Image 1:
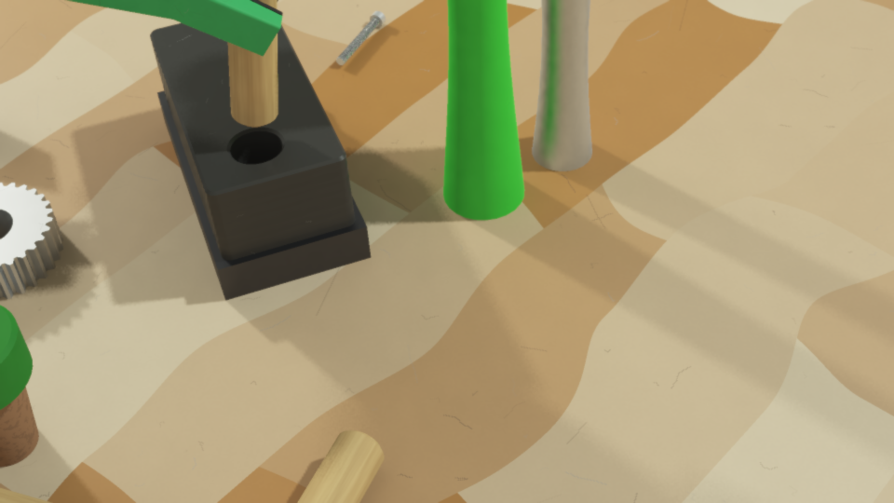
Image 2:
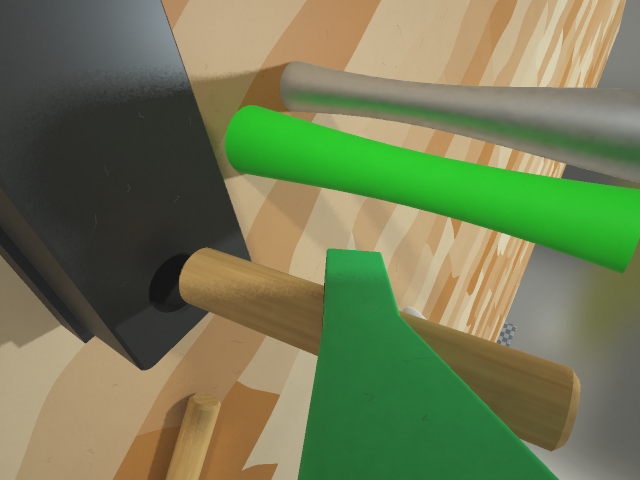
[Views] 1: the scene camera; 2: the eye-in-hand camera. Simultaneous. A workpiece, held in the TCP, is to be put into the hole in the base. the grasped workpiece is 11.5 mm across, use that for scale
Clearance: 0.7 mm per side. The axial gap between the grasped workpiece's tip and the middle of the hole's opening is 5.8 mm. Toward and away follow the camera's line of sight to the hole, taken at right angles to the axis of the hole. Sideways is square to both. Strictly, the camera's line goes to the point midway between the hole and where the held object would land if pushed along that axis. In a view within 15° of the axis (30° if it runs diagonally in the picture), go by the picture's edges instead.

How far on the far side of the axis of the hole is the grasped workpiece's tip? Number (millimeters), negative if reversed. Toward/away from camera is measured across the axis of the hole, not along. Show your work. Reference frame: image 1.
Image 1: tip at [254, 115], hole at [255, 145]
Image 2: tip at [196, 274], hole at [178, 284]
Let g be the gap along the axis, d the offset away from image 1's camera, and s the offset to the right in image 1
s ≈ 1.2 mm
In image 1 it looks 7.4 mm out along the axis: 0.78 g + 0.62 d = 7.4
In image 2 it looks 1.8 mm out along the axis: 0.71 g - 0.6 d + 0.37 s = 1.8
Solving: g = 5.8 mm, d = 4.6 mm
Answer: 4.6

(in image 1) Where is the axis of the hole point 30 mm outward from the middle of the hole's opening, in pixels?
[235, 45]

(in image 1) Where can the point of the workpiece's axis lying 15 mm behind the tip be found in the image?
[253, 65]

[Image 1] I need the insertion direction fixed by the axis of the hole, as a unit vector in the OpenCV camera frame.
[0.05, 0.71, 0.70]

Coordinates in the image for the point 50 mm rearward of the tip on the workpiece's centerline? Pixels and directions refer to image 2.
[449, 367]

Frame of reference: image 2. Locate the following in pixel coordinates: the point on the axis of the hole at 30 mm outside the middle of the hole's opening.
[289, 344]

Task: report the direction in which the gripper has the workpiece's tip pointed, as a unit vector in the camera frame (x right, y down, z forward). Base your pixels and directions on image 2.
[-0.88, -0.25, 0.40]

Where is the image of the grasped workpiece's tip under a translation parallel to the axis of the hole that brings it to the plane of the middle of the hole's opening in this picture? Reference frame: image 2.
[177, 264]

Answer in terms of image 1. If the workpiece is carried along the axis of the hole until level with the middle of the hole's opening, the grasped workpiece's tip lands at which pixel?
[258, 133]
